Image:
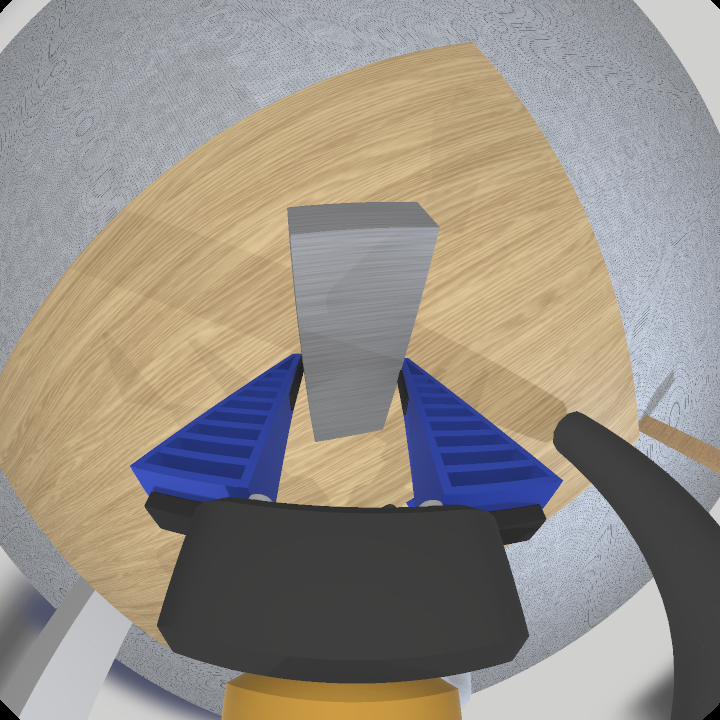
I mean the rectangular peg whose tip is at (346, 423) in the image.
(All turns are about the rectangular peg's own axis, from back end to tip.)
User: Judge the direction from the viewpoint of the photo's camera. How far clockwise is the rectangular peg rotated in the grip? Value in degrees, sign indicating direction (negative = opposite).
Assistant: -14

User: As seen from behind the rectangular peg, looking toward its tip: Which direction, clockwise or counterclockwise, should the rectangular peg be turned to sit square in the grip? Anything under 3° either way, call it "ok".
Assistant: clockwise

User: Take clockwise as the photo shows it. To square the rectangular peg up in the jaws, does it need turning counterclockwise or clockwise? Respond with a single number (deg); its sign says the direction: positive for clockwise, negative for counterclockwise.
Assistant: +14

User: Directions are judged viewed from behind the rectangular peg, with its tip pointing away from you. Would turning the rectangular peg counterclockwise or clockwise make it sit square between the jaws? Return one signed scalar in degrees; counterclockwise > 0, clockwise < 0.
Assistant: -14
